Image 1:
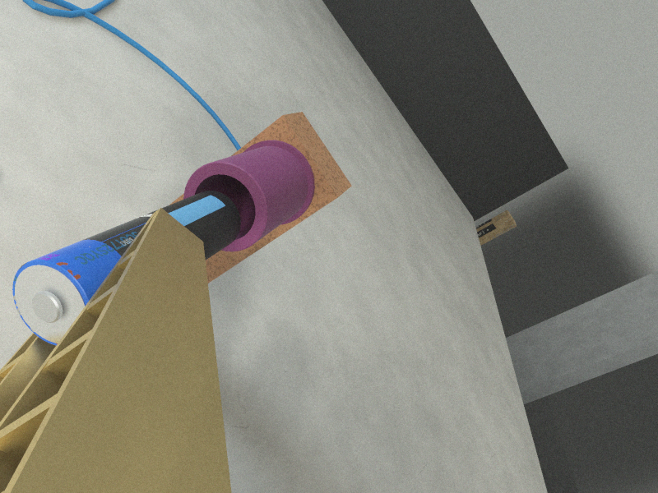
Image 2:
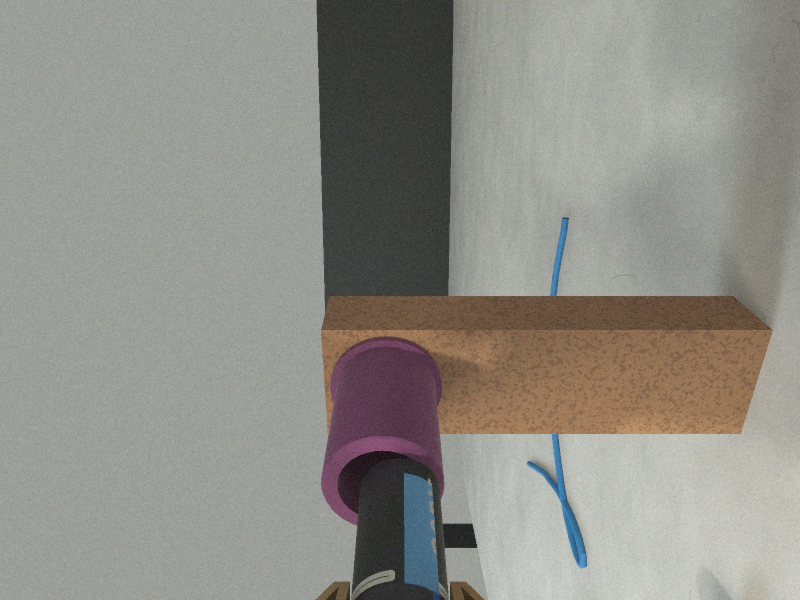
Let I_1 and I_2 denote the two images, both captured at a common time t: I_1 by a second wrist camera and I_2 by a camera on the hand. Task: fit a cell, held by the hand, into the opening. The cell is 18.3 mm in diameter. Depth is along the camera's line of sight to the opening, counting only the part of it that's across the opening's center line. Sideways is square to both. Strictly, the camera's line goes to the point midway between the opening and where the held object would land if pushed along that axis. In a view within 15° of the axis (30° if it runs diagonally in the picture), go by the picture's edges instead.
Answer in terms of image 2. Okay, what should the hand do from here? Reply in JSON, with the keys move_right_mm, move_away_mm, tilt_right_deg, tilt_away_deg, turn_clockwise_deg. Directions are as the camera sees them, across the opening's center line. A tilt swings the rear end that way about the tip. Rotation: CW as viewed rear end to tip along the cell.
{"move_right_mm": -4.0, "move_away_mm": 1.2, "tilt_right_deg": 0, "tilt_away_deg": 0, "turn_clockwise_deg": 0}
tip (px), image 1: [214, 219]
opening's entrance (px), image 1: [224, 208]
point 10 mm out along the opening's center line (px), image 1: [208, 216]
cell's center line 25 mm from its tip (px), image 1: [168, 242]
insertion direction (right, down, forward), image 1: [0.27, -0.31, 0.91]
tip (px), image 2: [400, 488]
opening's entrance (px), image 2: [382, 486]
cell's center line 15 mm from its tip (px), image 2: [400, 540]
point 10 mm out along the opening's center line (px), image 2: [381, 519]
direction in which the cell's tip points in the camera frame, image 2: [0.00, -0.44, 0.90]
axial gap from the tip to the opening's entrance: 1.7 mm
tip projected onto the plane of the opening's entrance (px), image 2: [400, 482]
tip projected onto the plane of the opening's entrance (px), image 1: [217, 217]
